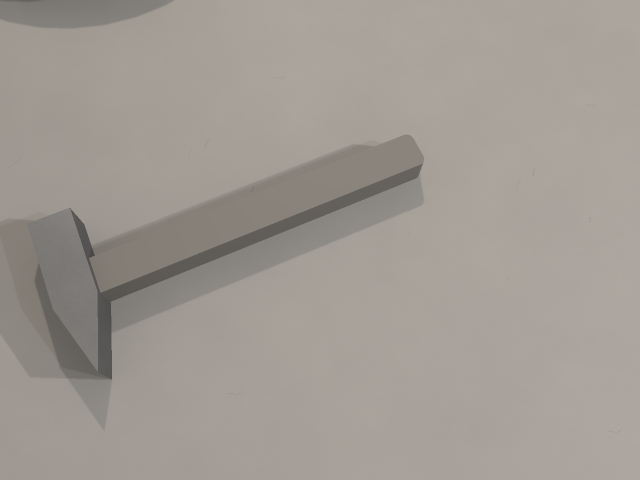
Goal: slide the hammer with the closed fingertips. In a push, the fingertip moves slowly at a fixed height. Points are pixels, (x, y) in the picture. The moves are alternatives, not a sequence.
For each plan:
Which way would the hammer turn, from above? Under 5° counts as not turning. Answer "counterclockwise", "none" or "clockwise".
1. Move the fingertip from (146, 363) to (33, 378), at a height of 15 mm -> clockwise
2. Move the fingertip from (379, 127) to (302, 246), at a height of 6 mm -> clockwise
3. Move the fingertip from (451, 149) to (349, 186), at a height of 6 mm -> none
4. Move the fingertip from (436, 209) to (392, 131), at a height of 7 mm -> counterclockwise
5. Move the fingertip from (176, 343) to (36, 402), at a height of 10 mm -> clockwise
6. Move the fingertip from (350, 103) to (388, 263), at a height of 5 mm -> clockwise
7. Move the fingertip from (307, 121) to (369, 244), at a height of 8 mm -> clockwise
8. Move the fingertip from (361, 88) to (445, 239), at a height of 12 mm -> clockwise
